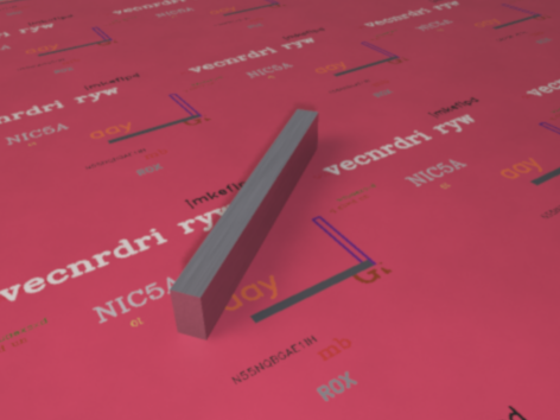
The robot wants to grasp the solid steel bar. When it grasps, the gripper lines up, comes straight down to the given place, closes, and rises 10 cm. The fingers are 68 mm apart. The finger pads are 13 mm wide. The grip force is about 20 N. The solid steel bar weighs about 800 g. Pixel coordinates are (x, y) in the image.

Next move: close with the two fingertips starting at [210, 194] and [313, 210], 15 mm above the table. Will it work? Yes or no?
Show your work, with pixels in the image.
Way in: clear.
The fingers overlap it by 16 mm from their tips.
Width at the pads: 17 mm
Once gripped, the pads press on it head-on.
Weight: about 800 g
Center of mass: [260, 202], 1 mm horizontally from the middle of where it's gripped
The pads can hold that.
Answer: Yes
